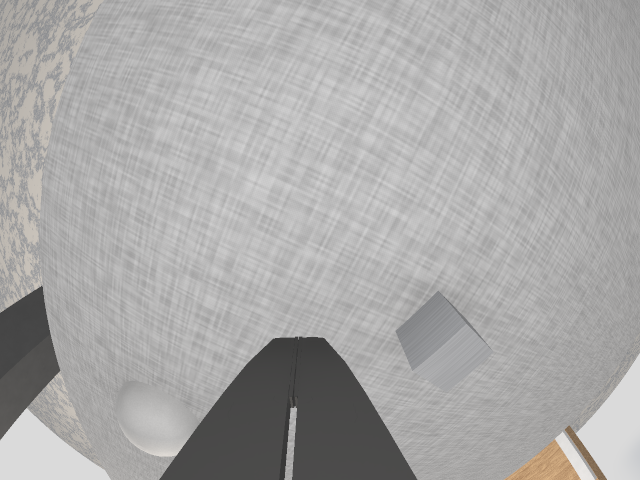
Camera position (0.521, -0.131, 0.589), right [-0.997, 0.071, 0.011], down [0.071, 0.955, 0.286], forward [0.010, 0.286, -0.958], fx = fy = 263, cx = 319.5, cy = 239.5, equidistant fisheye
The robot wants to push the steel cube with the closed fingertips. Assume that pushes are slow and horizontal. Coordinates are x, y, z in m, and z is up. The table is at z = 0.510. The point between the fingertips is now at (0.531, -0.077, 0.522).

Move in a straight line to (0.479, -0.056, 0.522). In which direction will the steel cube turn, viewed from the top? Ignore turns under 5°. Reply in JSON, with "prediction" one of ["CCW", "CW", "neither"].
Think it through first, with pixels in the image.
The push goes from (299, 342) to (441, 368).
In the image, it goes mostly right.
The center of mass is at (443, 342).
The push's line passes below the center of mass.
Pushing right, below the center of mass, turns it counterclockwise.
Answer: {"prediction": "CCW"}
